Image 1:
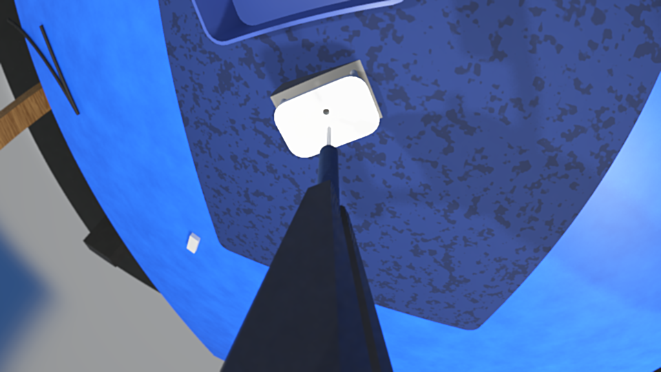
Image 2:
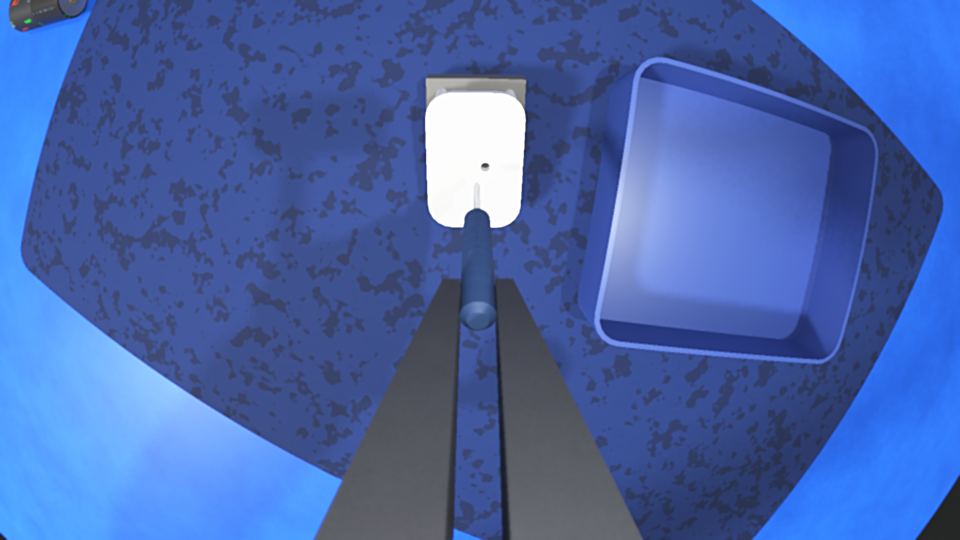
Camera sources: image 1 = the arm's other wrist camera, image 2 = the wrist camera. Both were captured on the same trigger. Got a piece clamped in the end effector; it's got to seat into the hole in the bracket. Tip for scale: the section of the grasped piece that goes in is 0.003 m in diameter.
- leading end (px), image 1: [329, 125]
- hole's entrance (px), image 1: [326, 111]
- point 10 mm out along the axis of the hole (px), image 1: [326, 117]
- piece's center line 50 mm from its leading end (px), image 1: [328, 167]
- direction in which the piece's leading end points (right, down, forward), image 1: [0.01, -0.54, 0.84]
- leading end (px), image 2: [476, 181]
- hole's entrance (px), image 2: [485, 167]
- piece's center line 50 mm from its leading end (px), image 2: [477, 241]
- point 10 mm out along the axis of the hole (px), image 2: [485, 175]
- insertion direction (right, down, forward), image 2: [0.00, -0.54, 0.84]
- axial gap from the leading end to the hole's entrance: 15.3 mm
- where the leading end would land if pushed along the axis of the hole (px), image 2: [476, 168]
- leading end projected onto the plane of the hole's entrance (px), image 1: [329, 116]
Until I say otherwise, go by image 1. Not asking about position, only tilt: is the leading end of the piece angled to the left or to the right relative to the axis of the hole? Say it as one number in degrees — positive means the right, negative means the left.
0
